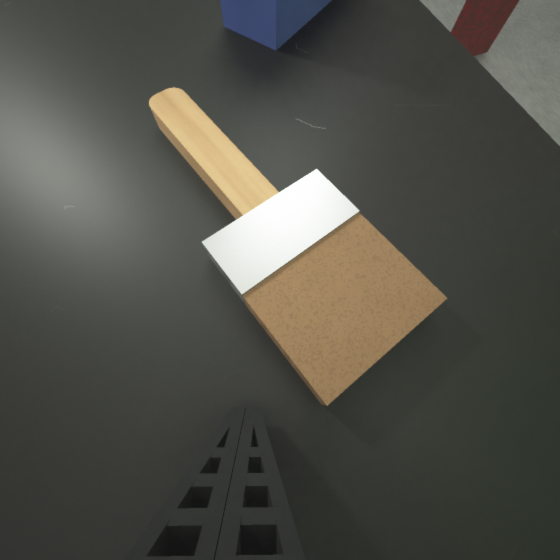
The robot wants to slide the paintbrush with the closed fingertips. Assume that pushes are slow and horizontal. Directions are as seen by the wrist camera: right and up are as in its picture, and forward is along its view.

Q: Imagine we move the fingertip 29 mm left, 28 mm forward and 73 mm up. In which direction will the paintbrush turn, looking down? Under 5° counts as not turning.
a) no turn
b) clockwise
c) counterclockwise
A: a

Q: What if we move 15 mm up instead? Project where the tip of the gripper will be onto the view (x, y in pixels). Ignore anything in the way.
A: (246, 367)

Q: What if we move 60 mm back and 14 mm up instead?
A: (186, 529)
